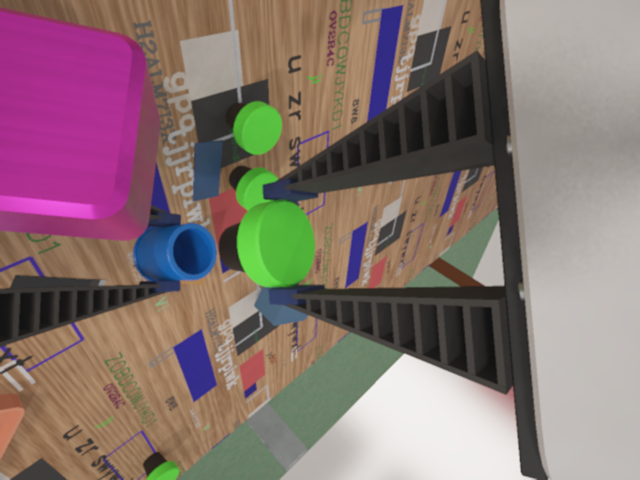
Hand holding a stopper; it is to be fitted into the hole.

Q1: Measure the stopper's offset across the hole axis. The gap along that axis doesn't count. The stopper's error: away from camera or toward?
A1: Toward the camera.
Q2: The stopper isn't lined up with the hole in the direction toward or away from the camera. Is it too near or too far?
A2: Too near
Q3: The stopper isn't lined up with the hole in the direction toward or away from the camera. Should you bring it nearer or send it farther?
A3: Farther
